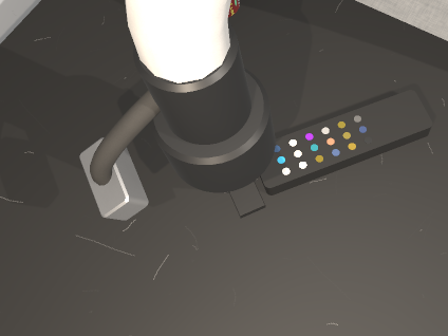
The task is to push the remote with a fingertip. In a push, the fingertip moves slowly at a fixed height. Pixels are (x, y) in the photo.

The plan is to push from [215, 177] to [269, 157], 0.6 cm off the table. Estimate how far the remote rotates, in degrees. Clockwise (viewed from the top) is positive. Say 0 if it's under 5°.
0
